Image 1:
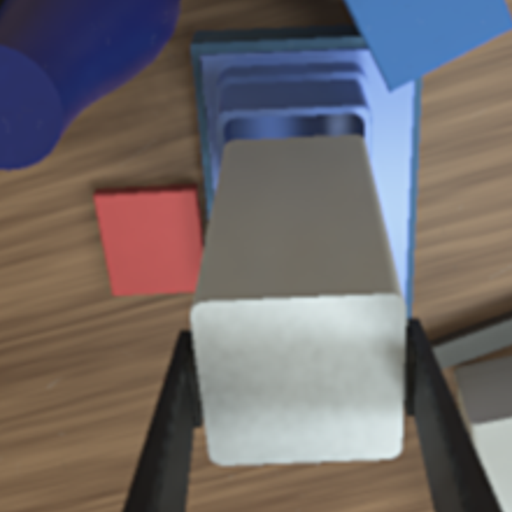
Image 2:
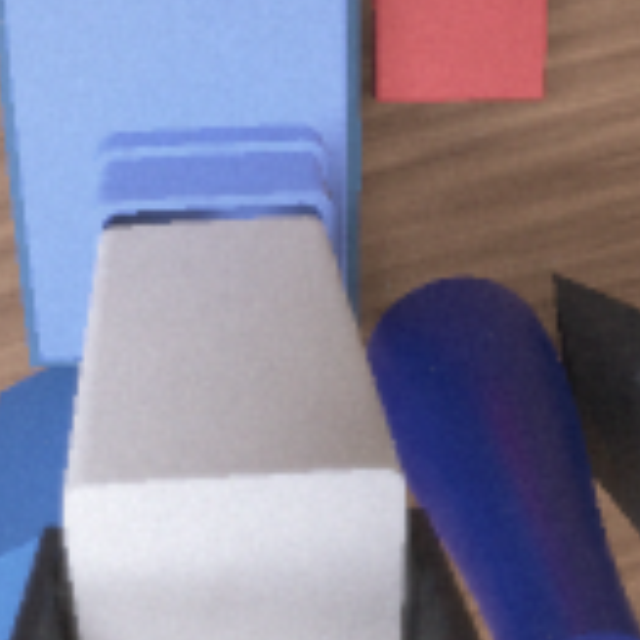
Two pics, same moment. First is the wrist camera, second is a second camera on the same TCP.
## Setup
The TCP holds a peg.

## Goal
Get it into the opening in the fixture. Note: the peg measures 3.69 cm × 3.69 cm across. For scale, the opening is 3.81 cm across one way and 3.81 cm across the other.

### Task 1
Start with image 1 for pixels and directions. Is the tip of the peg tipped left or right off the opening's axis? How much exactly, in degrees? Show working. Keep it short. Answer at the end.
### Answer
Tip at (298, 203)
50 mm back along its center line: (300, 299)
If it were straight, that would be at (303, 299)
The difference has a component of 3.2 px left
At about 4.67 px/mm, that's 3.2 / 4.67 = 0.7 mm
Its tail end leans asin(0.7 / 50) = 1° that way, so its tip points right
=> Right, 1°
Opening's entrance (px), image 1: (296, 182)
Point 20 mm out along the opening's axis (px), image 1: (298, 212)
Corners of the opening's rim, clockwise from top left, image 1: (222, 118), (365, 112), (364, 240), (233, 246)
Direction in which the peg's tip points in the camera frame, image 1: [-0.01, -0.52, 0.86]
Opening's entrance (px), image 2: (216, 309)
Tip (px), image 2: (217, 324)
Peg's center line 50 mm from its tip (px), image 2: (229, 478)
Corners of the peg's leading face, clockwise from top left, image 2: (97, 228), (325, 215), (327, 414), (116, 427)
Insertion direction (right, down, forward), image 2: [-0.03, -0.52, 0.85]
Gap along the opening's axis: 10.5 mm
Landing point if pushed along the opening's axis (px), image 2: (215, 300)
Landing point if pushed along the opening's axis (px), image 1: (297, 188)
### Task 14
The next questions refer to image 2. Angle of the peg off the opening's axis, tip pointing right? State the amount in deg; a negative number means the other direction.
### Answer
-1
